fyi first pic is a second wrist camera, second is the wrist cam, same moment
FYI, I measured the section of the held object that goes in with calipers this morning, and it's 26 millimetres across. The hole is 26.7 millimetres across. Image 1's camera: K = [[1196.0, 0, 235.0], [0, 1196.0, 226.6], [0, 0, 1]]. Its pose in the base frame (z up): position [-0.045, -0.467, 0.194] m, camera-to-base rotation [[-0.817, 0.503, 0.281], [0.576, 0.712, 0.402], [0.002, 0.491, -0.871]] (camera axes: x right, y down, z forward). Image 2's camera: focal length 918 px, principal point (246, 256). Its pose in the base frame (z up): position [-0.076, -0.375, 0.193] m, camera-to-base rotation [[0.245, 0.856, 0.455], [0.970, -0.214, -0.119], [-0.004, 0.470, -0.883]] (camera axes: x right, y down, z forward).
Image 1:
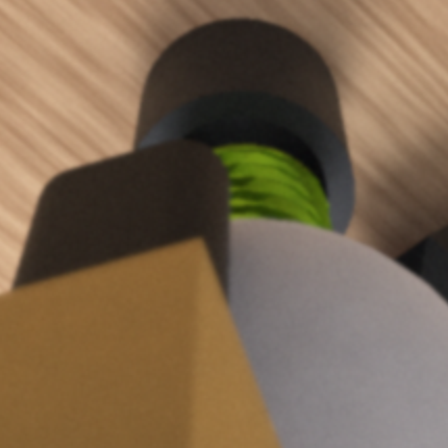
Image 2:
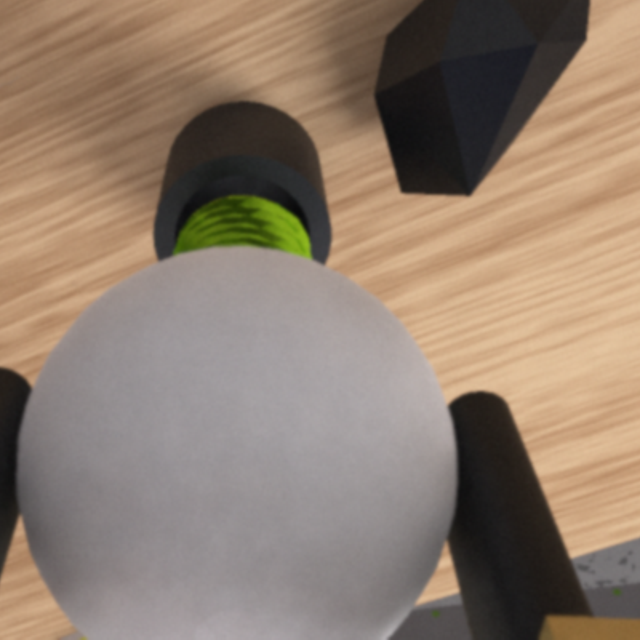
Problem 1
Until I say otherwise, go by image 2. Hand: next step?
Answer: It's lined up and straight, so guide it straight in.

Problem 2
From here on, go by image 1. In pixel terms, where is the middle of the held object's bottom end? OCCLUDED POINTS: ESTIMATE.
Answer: (243, 218)

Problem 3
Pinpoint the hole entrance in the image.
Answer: (240, 196)

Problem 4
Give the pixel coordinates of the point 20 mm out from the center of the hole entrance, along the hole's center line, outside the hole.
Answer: (241, 264)

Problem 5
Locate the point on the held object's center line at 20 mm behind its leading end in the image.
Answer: (244, 290)

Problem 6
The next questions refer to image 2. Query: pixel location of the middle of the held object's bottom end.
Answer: (242, 253)

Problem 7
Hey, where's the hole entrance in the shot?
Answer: (242, 238)

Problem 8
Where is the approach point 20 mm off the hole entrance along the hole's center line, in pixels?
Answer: (241, 289)

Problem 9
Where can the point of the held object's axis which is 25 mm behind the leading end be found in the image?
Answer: (240, 323)

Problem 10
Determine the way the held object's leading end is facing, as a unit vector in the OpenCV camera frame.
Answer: [0.01, -0.47, 0.88]

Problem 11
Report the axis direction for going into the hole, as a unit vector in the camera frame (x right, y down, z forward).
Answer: [0.00, -0.47, 0.88]

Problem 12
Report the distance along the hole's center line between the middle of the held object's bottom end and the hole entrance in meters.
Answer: 0.0070 m

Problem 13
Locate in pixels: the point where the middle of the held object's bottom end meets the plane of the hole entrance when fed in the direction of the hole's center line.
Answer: (242, 237)

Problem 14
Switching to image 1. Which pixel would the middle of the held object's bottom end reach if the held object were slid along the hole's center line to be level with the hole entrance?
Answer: (242, 196)
